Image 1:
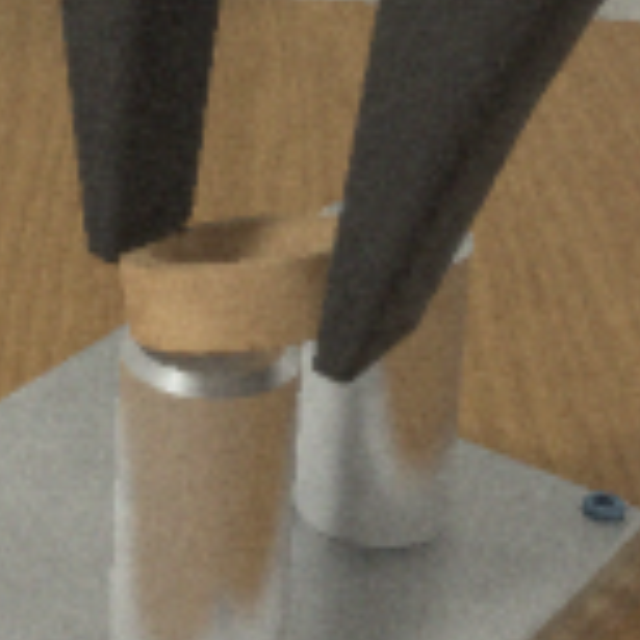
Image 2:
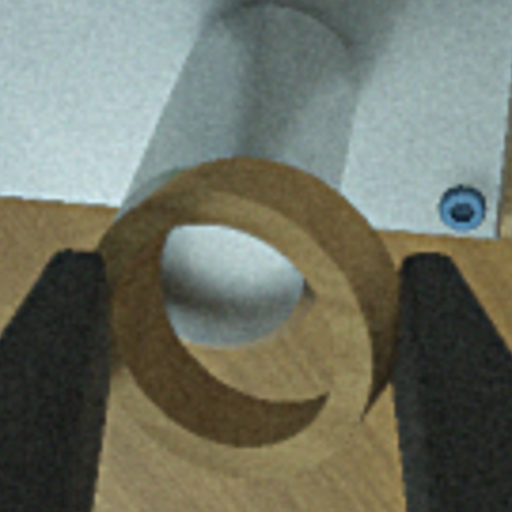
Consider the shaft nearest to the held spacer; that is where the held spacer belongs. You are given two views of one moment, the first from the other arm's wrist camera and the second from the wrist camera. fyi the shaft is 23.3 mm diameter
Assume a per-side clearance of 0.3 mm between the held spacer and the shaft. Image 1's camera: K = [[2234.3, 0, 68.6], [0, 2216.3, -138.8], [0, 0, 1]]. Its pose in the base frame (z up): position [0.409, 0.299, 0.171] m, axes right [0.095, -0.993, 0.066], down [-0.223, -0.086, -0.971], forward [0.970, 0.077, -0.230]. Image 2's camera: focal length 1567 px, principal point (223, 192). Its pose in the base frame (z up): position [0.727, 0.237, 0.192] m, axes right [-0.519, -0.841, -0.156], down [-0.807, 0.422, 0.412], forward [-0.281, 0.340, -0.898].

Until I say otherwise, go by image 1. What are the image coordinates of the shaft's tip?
(211, 338)
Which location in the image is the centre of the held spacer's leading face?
(253, 320)
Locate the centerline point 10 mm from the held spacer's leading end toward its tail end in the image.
(242, 242)
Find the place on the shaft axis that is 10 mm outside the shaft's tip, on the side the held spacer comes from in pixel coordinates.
(214, 268)
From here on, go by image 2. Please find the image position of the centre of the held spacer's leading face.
(263, 297)
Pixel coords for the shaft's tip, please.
(212, 269)
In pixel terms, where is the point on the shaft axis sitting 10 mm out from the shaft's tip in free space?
(196, 321)
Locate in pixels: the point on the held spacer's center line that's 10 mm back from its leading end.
(222, 338)
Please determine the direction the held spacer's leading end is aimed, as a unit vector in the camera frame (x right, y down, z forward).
[0.43, -0.34, 0.84]
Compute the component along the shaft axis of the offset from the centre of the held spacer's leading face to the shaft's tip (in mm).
5 mm
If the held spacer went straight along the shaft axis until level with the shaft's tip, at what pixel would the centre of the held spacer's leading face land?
(269, 273)
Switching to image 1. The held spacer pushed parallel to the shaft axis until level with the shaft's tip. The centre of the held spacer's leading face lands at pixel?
(251, 353)
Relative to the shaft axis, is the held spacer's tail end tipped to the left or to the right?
Left
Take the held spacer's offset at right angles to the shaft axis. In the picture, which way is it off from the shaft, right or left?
right
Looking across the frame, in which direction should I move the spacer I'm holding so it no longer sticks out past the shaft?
To the left.
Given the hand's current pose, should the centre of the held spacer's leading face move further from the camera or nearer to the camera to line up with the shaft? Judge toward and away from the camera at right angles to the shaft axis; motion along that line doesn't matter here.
Further
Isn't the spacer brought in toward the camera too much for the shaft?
Yes
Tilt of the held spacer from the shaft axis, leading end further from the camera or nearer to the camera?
Nearer
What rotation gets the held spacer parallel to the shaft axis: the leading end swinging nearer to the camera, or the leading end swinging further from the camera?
Further
